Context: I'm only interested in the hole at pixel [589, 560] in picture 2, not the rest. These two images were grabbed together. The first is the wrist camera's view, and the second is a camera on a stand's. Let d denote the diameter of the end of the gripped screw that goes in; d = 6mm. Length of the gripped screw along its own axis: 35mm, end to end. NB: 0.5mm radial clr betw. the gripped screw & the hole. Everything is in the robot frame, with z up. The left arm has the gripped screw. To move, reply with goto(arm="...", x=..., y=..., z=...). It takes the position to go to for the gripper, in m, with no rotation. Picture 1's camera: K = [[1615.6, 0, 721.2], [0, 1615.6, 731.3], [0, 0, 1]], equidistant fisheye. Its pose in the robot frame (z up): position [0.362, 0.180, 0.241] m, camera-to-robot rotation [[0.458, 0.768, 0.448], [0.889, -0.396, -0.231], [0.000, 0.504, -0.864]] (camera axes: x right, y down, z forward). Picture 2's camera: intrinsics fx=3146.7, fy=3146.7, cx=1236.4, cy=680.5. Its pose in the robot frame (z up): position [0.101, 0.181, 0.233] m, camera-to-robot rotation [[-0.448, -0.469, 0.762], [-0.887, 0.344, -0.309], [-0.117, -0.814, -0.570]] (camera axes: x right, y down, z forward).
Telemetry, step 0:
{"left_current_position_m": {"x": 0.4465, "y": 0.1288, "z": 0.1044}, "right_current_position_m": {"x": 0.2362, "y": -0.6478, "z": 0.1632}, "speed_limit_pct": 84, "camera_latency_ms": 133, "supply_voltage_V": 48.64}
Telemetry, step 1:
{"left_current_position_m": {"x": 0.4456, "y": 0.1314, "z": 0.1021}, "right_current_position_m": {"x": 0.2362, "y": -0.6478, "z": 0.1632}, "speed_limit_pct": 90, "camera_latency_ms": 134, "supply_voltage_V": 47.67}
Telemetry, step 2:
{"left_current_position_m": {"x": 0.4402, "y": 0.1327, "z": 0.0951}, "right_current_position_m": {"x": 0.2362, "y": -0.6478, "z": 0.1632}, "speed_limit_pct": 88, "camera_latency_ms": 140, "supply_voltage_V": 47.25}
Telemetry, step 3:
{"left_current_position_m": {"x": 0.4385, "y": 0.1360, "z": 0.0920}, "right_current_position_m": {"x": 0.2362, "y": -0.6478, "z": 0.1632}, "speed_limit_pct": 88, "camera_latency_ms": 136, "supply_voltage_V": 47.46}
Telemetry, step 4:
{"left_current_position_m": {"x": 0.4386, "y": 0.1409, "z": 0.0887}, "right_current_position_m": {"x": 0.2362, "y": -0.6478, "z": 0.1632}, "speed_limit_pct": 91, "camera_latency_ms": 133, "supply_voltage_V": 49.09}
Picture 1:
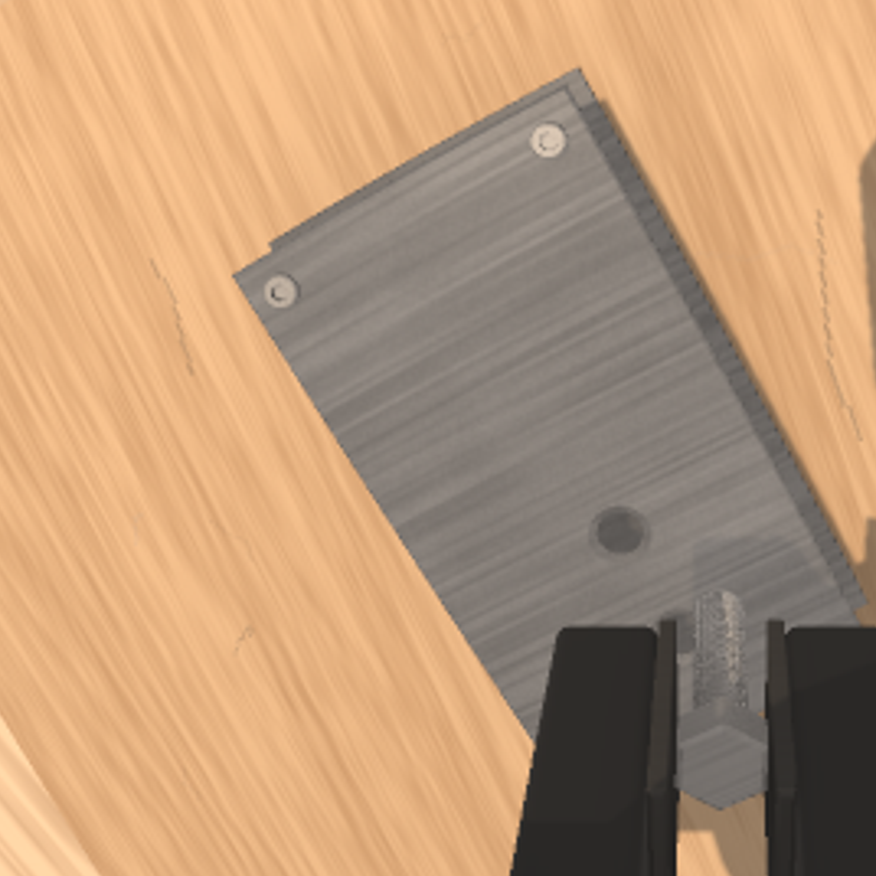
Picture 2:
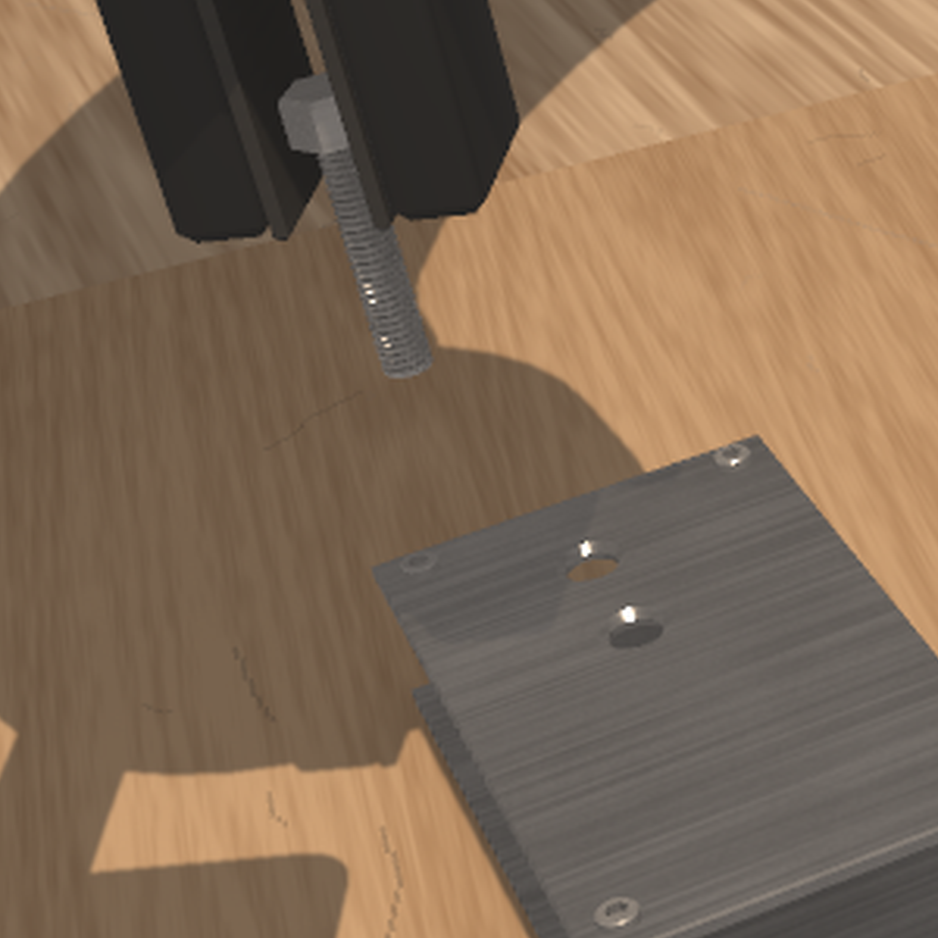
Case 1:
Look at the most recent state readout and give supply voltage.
49.09 V

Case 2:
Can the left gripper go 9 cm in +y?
goto(arm="left", x=0.4386, y=0.2309, z=0.0887)

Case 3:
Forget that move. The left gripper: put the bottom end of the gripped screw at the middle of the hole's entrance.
goto(arm="left", x=0.4592, y=0.1235, z=0.0442)
